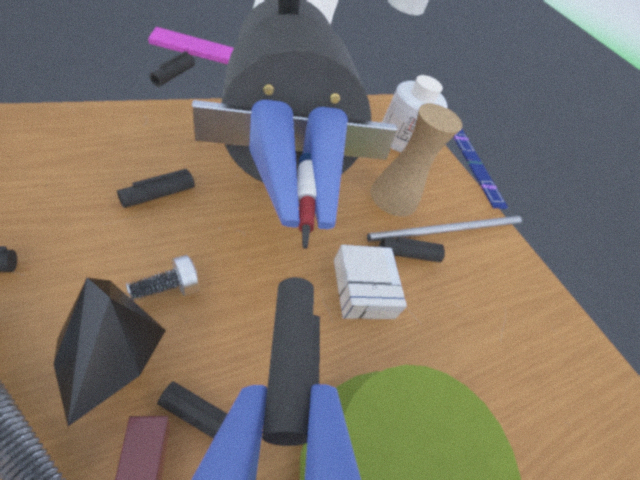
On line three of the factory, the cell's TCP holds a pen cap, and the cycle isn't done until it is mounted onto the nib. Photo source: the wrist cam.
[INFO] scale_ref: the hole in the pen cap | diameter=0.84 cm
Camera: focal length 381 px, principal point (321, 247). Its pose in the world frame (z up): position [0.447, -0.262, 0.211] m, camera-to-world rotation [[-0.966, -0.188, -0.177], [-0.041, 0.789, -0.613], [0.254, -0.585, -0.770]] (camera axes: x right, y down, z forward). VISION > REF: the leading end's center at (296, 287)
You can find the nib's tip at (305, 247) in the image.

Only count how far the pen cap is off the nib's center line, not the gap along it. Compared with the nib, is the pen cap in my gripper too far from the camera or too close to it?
It's too close to the camera.

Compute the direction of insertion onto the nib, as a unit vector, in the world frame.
[0.00, -0.99, -0.13]

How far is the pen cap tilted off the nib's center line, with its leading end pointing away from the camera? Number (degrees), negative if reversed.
-3

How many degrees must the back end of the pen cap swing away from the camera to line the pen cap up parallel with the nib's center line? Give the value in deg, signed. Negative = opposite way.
-3

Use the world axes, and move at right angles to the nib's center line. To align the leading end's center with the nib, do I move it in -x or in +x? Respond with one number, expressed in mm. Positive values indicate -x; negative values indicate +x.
3

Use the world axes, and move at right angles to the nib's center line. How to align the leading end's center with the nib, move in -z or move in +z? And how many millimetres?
-z, 1 mm

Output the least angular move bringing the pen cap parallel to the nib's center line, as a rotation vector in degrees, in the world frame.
[3, 0, -1]

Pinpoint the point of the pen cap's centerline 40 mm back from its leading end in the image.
(288, 406)

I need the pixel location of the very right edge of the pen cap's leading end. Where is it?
(314, 288)

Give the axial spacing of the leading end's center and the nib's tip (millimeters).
21 mm

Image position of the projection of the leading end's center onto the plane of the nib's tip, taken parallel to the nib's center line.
(299, 244)

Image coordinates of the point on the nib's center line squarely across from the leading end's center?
(302, 290)
